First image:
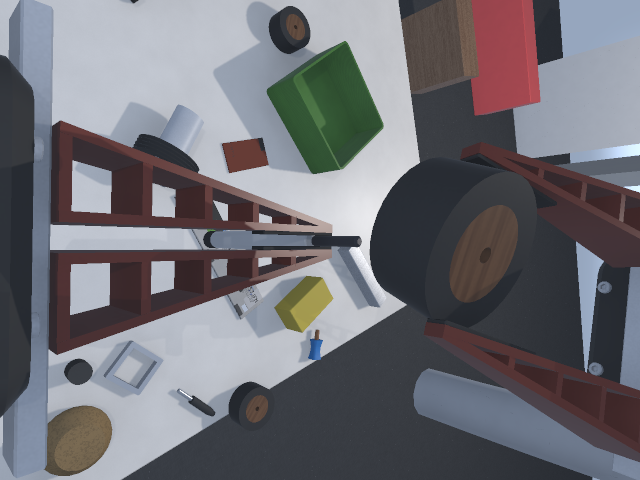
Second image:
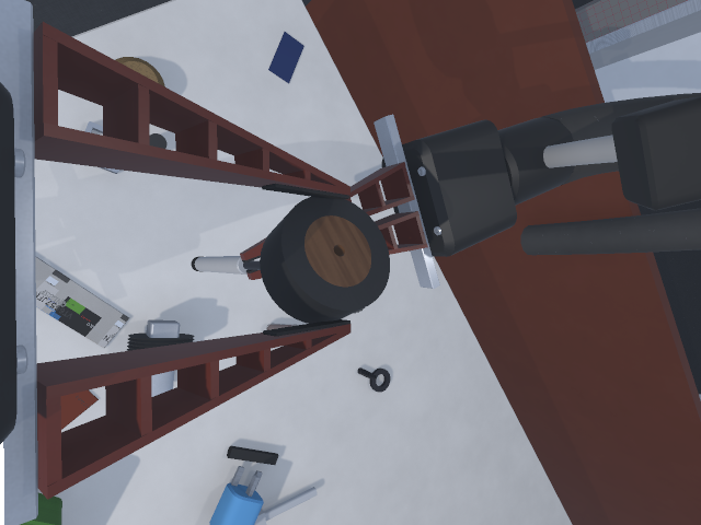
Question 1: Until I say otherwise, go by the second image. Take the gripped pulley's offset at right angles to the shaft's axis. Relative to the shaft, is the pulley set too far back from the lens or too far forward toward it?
Too far back from the lens, 6.4 mm.
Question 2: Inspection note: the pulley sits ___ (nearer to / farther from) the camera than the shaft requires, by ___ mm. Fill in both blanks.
Farther from, 6.4 mm
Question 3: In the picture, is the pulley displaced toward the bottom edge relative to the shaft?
Yes
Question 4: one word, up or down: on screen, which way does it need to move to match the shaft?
up
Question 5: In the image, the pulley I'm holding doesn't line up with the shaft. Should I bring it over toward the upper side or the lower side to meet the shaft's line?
upper
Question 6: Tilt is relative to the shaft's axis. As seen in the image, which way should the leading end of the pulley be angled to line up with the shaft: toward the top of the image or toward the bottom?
top
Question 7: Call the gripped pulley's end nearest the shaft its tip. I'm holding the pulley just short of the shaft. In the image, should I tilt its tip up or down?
Up
